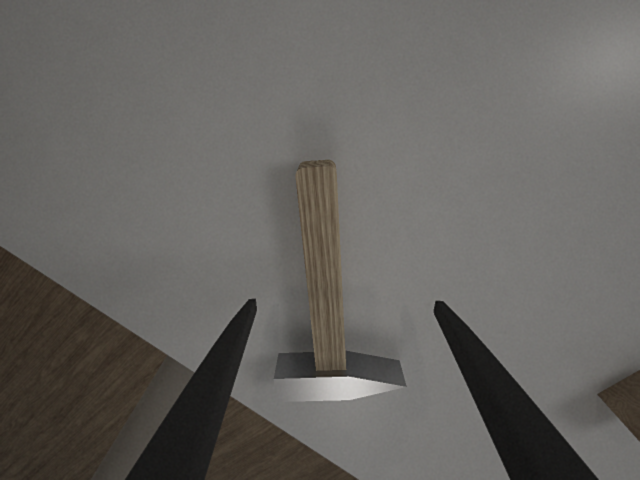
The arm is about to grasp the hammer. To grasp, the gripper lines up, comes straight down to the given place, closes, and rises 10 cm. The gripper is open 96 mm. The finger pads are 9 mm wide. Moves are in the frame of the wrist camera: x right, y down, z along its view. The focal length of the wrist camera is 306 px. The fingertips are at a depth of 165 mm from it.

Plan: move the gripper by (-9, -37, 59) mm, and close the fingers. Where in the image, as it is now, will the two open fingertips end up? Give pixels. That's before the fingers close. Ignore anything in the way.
(260, 237) and (391, 238)

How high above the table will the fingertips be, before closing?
8 mm

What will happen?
It swings in the fingers, since they grip too far from its center of mass.

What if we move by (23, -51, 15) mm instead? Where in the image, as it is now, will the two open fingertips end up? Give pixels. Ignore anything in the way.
(300, 212) and (464, 213)

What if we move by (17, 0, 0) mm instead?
(287, 304) and (465, 306)
